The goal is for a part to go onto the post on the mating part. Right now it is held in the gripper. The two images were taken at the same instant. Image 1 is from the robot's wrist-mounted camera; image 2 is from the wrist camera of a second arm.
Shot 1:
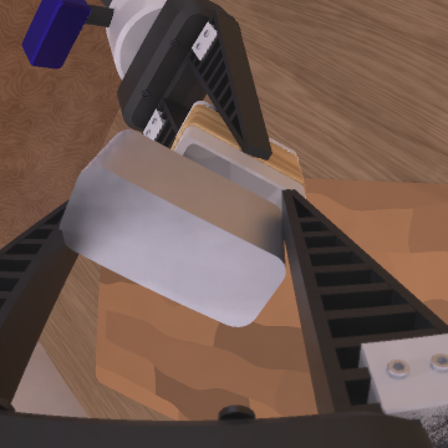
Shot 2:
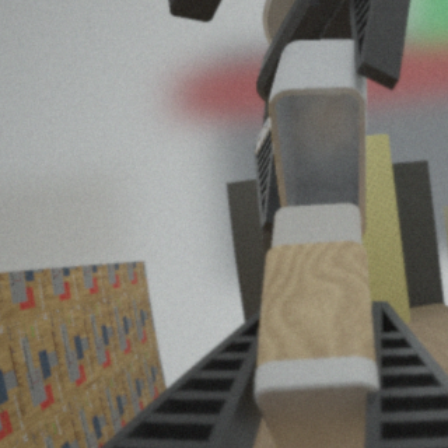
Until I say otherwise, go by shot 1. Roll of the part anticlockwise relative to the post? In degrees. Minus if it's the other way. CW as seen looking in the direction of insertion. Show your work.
Across its leading end, its midline runs from (104, 158) to (268, 243)
Matched to the post, that would run from (105, 157) to (267, 244)
So it's rolled about 1° anticlockwise
Final answer: 1
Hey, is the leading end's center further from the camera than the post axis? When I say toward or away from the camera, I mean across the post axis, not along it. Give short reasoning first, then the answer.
Shot 1: leading end at (187, 202), post at (235, 192)
Shot 2: leading end at (321, 173), post at (324, 277)
Let g be the gap along the axis, d the offset away from shot 1's camera, and s the offset to the right in shot 1
s ≈ -16.4 mm
In shot 1 it looks 4.2 mm out along the axis: 0.41 g + 0.91 d + 0.1 s = 4.2
In shot 2 it looks 32.5 mm out along the axis: 0.74 g - 0.18 d - 0.65 s = 32.5
Solving: g = 28.0 mm, d = -6.2 mm
Final answer: No
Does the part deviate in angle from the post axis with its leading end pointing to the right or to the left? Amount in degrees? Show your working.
Leading end at (187, 202)
30 mm back along its center line: (170, 249)
If it were straight, that would be at (175, 248)
The difference has a component of 4.6 px to the left
At about 3.6 px/mm, that's 4.6 / 3.6 = 1.3 mm
Its back end leans asin(1.3 / 30) = 2° that way, so its leading end points to the right
Final answer: 2 deg right
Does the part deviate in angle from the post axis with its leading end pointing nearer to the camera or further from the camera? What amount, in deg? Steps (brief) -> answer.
If it were straight, the part would be seen about 26° from end-on
It's seen about 27° from end-on
Its back end leans 27 - 26 = 1° further from the camera, so its leading end points nearer to the camera
Final answer: 1 deg nearer
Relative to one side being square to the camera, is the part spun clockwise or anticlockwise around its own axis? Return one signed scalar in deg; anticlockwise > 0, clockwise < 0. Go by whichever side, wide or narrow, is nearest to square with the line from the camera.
-8
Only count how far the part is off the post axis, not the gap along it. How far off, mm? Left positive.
16.4 mm
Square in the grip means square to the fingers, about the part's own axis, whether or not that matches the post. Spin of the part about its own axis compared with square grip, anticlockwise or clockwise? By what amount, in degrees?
30 deg clockwise
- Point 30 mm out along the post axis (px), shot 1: (233, 228)
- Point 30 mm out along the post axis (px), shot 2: (325, 212)
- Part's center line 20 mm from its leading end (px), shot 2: (324, 137)
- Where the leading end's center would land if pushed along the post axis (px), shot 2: (319, 235)
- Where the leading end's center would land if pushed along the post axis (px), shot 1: (195, 171)
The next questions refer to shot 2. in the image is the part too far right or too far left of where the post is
too far left
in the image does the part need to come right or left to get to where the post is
right
